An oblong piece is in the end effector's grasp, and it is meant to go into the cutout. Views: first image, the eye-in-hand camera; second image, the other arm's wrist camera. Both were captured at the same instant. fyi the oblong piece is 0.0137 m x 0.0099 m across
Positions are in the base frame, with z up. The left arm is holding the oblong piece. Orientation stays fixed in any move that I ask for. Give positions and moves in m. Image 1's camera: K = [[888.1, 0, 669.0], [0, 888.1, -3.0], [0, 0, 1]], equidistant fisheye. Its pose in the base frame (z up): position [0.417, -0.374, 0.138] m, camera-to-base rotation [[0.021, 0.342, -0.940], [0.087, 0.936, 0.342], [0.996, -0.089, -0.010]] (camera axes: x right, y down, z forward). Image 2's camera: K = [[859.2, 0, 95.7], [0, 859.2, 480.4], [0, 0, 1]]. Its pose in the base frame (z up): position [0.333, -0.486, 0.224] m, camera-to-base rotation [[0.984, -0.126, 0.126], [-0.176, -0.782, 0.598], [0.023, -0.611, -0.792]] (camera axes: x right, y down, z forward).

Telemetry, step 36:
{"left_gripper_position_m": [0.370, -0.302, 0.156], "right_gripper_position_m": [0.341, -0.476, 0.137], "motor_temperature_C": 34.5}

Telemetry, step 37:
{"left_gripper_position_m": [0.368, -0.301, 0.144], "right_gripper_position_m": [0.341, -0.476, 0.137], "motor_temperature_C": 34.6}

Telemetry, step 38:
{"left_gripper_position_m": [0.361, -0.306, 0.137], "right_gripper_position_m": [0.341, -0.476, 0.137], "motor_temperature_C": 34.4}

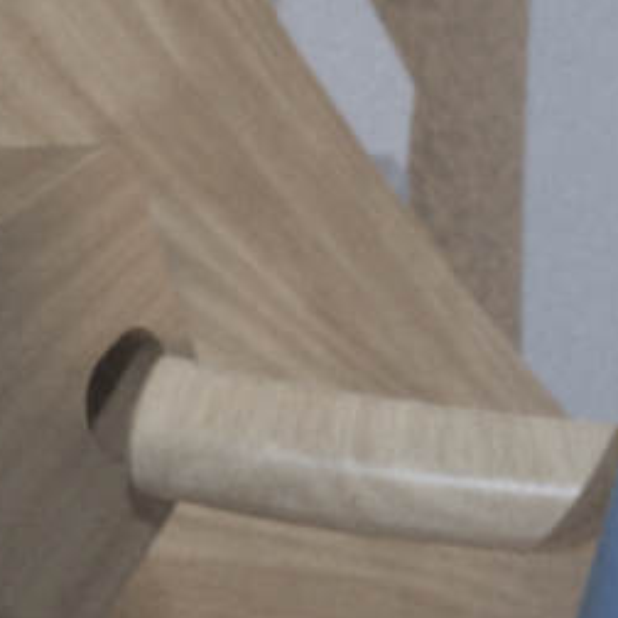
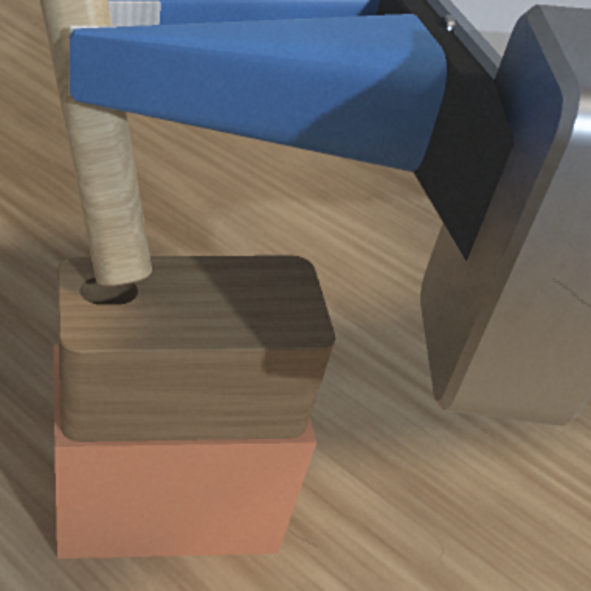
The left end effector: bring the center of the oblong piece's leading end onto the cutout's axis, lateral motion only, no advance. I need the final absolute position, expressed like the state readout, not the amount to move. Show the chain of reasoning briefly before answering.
Now at [0.361, -0.306, 0.137]
Move by [-0.004, 0.001, 0.000]
x: 0.361 - 0.004 = 0.357
y: -0.306 + 0.001 = -0.305
z: 0.137 + 0.000 = 0.137
So: [0.357, -0.305, 0.137]

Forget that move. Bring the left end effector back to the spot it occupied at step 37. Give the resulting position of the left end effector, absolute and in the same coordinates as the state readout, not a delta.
[0.368, -0.301, 0.144]

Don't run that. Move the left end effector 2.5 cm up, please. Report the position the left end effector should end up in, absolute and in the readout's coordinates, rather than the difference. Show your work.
Now at [0.361, -0.306, 0.137]
Move by [0.000, 0.000, 0.025]
x: 0.361 + 0.000 = 0.361
y: -0.306 + 0.000 = -0.306
z: 0.137 + 0.025 = 0.162
So: [0.361, -0.306, 0.162]
